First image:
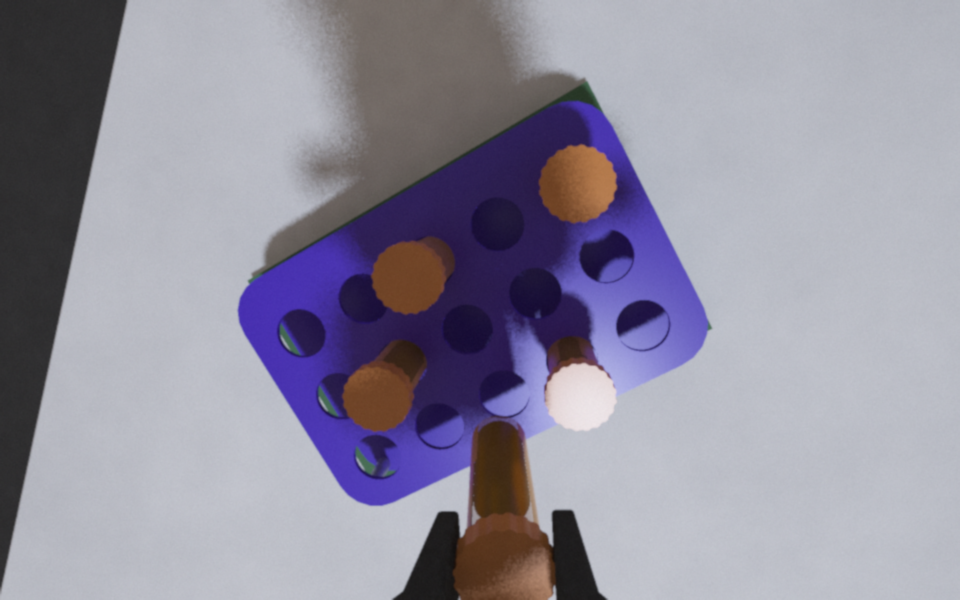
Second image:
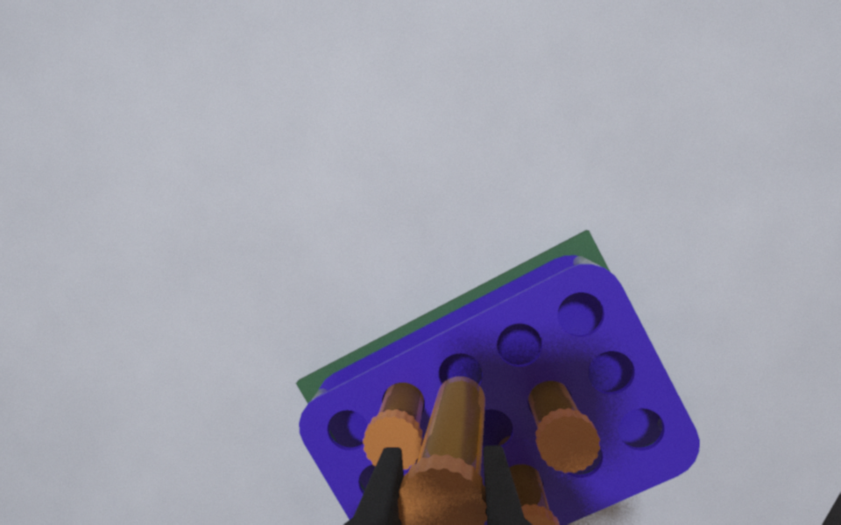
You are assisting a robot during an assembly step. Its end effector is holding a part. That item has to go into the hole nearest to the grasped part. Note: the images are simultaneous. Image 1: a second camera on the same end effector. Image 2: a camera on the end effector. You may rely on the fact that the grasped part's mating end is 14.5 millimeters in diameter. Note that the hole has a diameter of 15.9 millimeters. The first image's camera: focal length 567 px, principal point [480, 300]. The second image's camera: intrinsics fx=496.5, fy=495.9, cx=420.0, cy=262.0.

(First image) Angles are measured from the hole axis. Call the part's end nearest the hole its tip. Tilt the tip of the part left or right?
Right
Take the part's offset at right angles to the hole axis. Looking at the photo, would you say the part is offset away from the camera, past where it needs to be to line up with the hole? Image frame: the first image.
Yes
